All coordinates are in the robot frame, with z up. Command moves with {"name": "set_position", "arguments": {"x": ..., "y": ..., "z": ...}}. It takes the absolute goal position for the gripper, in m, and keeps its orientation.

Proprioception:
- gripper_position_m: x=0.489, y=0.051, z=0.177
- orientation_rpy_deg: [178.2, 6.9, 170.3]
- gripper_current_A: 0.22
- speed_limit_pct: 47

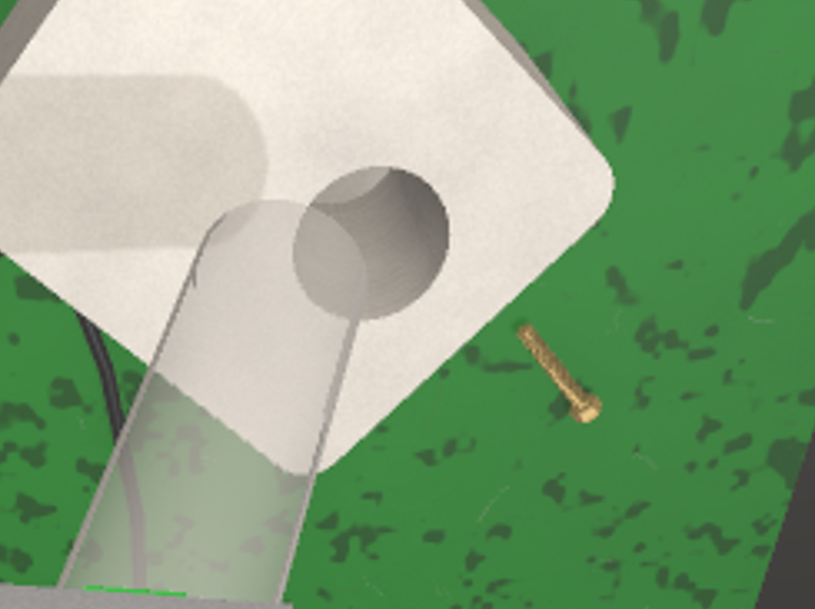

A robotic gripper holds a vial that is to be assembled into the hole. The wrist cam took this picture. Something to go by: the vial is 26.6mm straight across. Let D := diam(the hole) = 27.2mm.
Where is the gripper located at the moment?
x=0.489, y=0.051, z=0.177
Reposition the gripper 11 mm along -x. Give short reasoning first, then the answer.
Now at x=0.489, y=0.051, z=0.177
Move by x=-0.011, y=0.000, z=0.000
x: 0.489 - 0.011 = 0.478
y: 0.051 + 0.000 = 0.051
z: 0.177 + 0.000 = 0.177
Final answer: {"name": "set_position", "arguments": {"x": 0.478, "y": 0.051, "z": 0.177}}
